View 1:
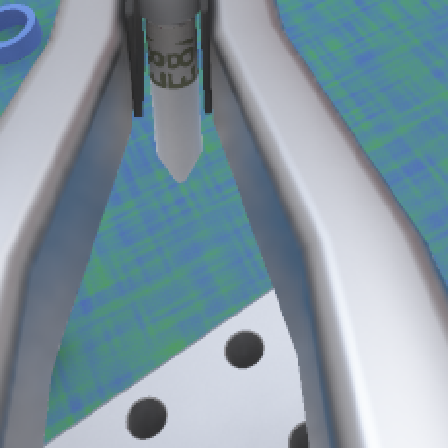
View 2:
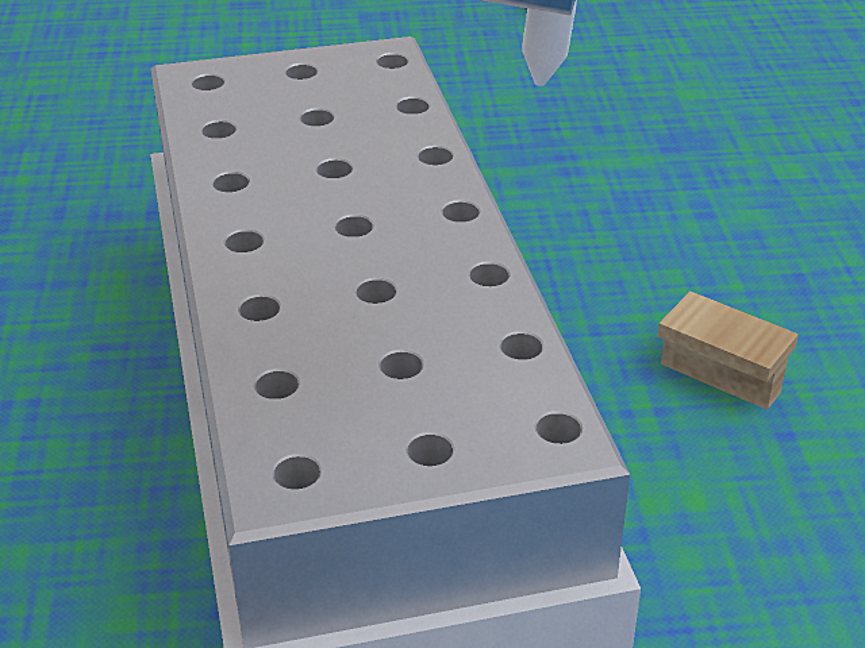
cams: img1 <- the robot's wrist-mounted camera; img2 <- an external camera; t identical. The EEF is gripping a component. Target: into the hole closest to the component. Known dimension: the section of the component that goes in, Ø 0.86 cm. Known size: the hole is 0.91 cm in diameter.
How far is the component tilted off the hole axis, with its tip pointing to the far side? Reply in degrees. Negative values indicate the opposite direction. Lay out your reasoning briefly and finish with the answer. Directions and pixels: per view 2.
Tip at (539, 82)
10 mm back along its center line: (546, 40)
If it were straight, that would be at (542, 34)
The difference has a component of 4.8 px to the near side
At about 2.5 px/mm, that's 4.8 / 2.5 = 1.9 mm
Its tail end leans asin(1.9 / 10) = 11° that way, so its tip points to the far side
Final answer: 11

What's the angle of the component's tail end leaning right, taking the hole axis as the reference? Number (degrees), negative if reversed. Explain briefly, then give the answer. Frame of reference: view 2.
Tip at (539, 82)
10 mm back along its center line: (546, 40)
If it were straight, that would be at (542, 34)
The difference has a component of 4.4 px right
At about 5.43 px/mm, that's 4.4 / 5.43 = 0.8 mm
Its tail end leans asin(0.8 / 10) = 5° that way, so its tip points left
Final answer: 5

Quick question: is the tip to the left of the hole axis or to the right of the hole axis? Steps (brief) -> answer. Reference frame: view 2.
Tip at (539, 82), hole at (521, 345)
Gap along the axis ≈ 64.5 mm
Pushed straight in, it lands at (526, 343)
Its miss has a component of 5.0 px right
Scale that way ≈ 4.57 px/mm
Offset = 5.0 / 4.57 = 1.1 mm
Final answer: Right
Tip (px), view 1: (180, 178)
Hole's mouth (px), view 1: (244, 349)
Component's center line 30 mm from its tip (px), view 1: (172, 54)
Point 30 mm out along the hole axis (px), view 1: (219, 280)
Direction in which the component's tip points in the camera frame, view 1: [0.02, 0.83, 0.56]
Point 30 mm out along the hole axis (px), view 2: (526, 232)
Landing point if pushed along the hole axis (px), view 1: (240, 345)
